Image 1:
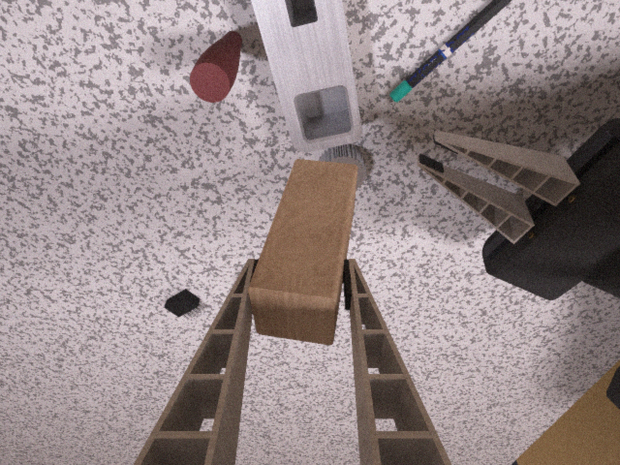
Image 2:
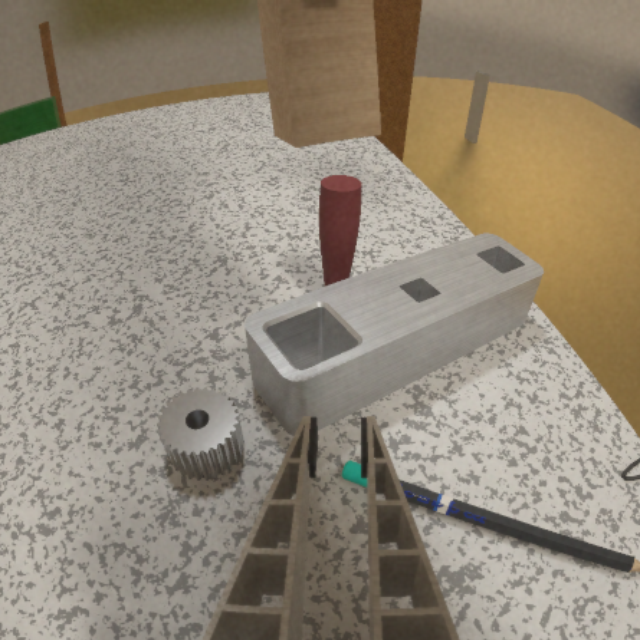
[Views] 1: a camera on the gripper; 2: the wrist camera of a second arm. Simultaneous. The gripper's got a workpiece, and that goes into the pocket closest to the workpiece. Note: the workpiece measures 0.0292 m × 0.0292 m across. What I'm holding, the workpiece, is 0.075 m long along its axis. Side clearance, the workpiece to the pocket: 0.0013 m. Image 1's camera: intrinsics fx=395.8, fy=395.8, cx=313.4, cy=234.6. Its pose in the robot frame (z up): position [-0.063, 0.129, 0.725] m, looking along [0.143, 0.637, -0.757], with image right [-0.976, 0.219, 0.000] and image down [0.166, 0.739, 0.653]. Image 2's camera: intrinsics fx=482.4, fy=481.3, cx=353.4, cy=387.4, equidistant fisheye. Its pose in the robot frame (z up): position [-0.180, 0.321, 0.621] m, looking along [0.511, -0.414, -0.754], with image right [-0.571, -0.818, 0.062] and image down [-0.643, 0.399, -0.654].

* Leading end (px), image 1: [325, 186]
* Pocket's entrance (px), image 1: [324, 115]
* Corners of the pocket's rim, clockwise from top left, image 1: [295, 97], [344, 86], [352, 132], [306, 141]
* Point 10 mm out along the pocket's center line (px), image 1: [324, 122]
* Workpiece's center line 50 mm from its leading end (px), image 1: [306, 264]
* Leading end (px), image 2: [325, 134]
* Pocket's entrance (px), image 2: [311, 333]
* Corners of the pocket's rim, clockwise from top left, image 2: [263, 325], [322, 302], [361, 341], [299, 369]
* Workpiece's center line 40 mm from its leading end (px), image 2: [314, 20]
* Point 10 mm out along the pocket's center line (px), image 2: [311, 316]
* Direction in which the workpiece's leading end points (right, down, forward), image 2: [0.07, 0.75, 0.66]
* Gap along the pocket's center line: 0.0903 m
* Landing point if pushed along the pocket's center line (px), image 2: [319, 329]
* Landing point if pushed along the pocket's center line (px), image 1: [322, 109]
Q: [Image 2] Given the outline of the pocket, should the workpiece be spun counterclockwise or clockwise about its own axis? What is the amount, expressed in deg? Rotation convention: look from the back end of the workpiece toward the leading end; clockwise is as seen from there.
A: Counterclockwise, 13 degrees
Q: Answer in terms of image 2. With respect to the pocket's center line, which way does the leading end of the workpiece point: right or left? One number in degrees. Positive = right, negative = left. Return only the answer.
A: 7
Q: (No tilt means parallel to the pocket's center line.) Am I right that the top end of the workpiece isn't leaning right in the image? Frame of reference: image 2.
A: Yes
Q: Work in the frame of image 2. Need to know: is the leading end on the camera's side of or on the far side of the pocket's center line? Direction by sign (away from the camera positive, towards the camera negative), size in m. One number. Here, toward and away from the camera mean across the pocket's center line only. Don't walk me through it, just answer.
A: 0.0028
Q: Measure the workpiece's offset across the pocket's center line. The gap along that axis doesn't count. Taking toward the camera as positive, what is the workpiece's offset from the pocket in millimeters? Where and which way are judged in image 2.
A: -2.8 mm
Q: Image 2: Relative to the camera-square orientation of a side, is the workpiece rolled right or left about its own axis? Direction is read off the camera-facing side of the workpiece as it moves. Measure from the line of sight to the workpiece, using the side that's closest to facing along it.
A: Right
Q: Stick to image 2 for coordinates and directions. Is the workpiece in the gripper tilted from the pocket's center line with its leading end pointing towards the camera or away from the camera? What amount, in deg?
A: Towards, 8 degrees
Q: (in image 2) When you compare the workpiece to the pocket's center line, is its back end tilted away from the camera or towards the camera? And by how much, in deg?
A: Away, 8 degrees
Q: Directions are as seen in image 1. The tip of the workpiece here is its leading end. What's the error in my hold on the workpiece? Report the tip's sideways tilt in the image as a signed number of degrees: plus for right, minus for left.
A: 10°
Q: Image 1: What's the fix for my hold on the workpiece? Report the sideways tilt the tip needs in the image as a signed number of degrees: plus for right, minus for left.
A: -10°
